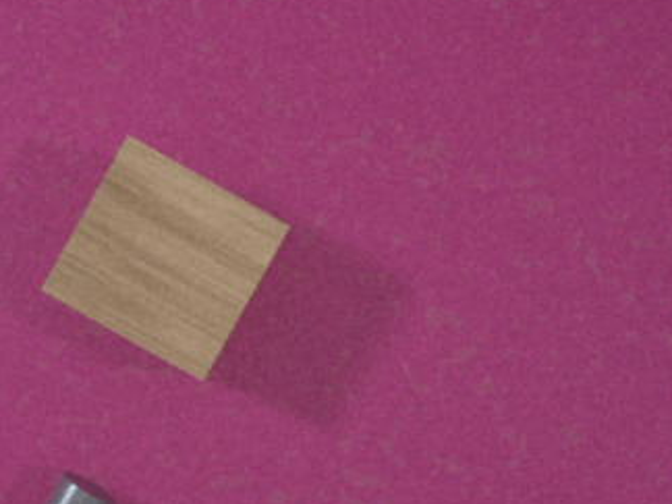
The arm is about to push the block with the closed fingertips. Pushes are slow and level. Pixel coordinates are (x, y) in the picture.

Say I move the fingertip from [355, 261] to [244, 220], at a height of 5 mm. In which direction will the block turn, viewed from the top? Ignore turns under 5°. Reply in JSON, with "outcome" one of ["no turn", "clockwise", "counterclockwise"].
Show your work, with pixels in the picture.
In the picture, it goes mostly left.
The center of mass is at [169, 264].
The push's line passes above the center of mass.
Pushing left, above the center of mass, turns it counterclockwise.
Answer: {"outcome": "counterclockwise"}
